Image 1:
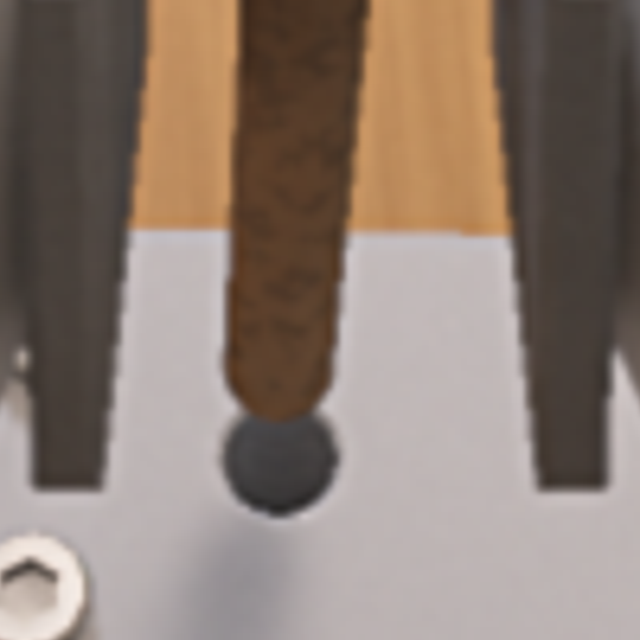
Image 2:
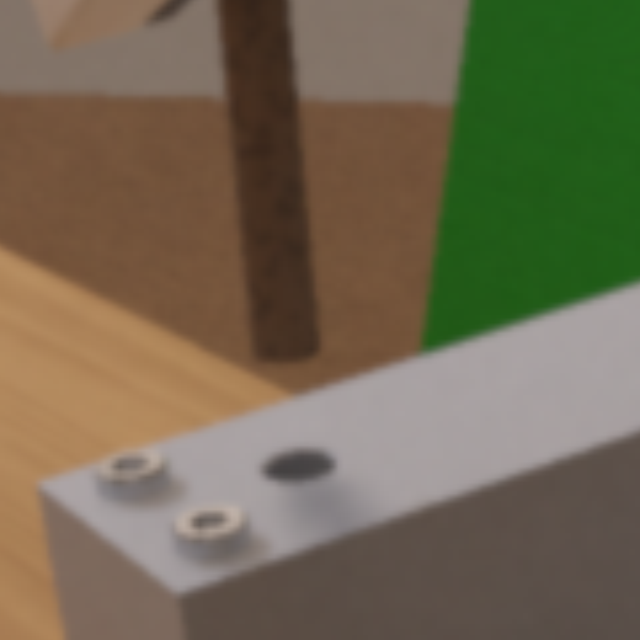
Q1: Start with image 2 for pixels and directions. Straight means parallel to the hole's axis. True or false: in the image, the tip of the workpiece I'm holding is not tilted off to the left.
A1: False
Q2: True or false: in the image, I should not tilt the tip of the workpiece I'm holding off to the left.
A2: True
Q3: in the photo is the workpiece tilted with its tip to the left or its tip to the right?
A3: left
